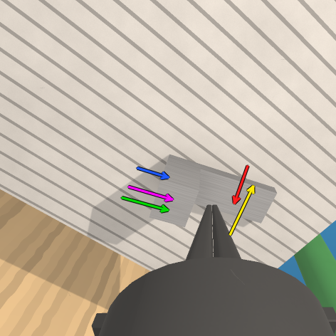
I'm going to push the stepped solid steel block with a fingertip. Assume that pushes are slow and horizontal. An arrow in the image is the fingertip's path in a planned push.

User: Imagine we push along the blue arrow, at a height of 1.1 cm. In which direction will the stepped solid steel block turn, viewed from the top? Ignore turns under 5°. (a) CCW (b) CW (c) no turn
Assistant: c
